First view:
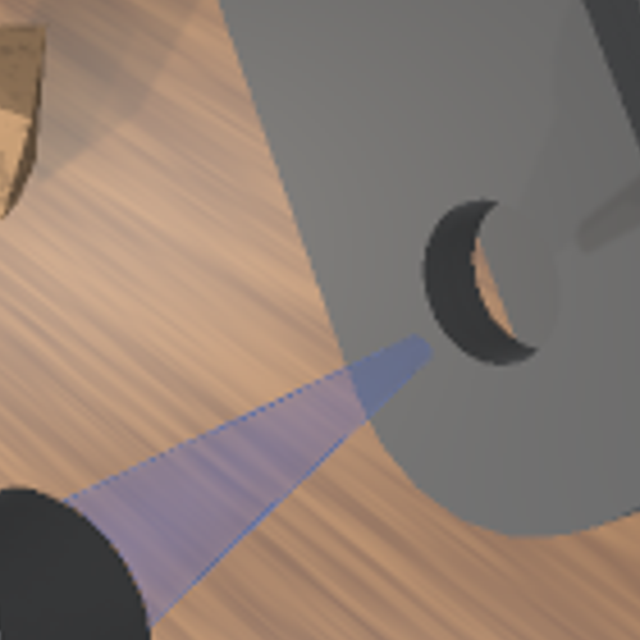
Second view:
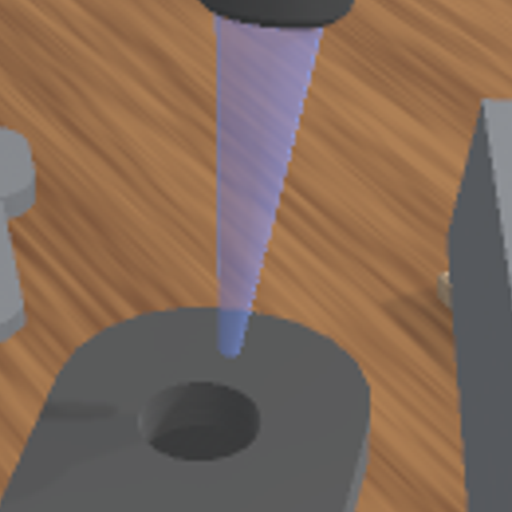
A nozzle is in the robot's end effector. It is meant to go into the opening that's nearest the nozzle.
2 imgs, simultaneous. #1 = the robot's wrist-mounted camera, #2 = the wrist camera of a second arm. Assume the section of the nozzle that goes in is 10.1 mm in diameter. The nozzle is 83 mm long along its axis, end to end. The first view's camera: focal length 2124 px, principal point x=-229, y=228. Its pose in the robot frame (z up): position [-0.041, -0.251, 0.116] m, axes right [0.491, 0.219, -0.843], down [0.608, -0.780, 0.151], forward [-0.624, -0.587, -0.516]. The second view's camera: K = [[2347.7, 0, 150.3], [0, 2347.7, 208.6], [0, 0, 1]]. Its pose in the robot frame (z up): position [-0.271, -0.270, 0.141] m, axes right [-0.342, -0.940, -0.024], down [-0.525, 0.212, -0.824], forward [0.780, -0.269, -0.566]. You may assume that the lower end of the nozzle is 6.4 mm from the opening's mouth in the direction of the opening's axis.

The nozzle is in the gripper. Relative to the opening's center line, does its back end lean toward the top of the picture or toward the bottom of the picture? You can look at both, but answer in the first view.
down

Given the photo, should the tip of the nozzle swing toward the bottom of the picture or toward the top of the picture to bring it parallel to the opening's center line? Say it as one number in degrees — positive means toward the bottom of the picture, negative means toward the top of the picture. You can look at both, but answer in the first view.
14.6

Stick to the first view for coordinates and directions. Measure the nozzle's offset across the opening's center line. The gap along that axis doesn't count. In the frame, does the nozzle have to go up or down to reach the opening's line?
It has to go up in the frame.

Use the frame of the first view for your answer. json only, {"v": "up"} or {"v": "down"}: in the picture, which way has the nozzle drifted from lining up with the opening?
{"v": "down"}

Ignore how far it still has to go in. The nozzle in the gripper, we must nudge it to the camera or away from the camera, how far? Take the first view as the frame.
To the camera, 2 mm.

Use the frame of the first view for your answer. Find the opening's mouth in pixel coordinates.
x=489, y=282

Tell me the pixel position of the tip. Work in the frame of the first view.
x=419, y=348

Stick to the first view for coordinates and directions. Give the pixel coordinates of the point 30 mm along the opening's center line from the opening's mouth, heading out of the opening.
x=173, y=360

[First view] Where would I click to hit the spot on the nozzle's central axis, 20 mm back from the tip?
x=228, y=479

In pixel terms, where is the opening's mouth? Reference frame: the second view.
x=199, y=420

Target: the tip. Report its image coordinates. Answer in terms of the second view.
x=228, y=351

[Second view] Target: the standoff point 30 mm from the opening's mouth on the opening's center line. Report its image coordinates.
x=195, y=160

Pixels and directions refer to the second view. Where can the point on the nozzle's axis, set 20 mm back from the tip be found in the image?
x=252, y=156

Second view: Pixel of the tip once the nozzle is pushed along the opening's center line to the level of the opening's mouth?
x=228, y=404

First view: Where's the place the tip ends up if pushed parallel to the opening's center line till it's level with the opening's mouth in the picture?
x=481, y=332

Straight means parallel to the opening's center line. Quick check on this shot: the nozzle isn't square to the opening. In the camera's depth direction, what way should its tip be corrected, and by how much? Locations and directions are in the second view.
Away from the camera, 13.2°

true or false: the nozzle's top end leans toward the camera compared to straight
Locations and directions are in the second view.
false

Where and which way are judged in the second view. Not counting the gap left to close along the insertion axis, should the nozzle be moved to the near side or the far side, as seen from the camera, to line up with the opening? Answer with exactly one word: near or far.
near

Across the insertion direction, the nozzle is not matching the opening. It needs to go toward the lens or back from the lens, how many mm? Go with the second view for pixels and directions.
Toward the lens, 2 mm.
